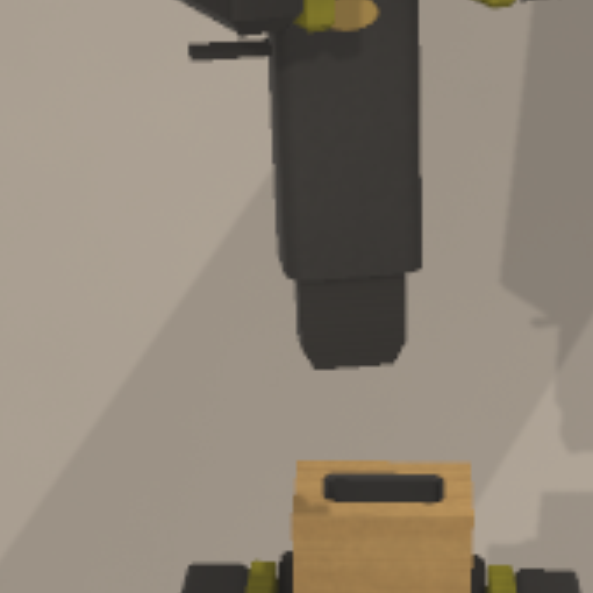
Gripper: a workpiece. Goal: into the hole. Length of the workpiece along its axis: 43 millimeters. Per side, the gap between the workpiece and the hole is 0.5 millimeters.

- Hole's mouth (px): (383, 487)
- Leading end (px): (352, 361)
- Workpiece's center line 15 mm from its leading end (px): (346, 162)
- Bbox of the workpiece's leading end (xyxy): [310, 351, 394, 370]
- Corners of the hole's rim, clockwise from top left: (328, 474), (439, 476), (440, 501), (326, 499)
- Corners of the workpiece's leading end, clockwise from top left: (310, 357), (389, 351), (394, 364), (314, 370)
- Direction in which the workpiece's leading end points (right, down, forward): [0.03, 0.87, 0.49]
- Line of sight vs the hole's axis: 63 degrees
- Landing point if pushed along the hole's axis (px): (350, 509)
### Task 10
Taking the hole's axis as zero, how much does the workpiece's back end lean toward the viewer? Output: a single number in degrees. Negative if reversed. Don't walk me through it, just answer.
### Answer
-1
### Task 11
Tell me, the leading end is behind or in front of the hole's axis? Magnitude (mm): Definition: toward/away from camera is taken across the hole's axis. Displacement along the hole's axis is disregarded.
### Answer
3.9 mm in front
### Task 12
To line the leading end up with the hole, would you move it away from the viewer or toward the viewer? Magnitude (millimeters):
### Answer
3.9 mm away
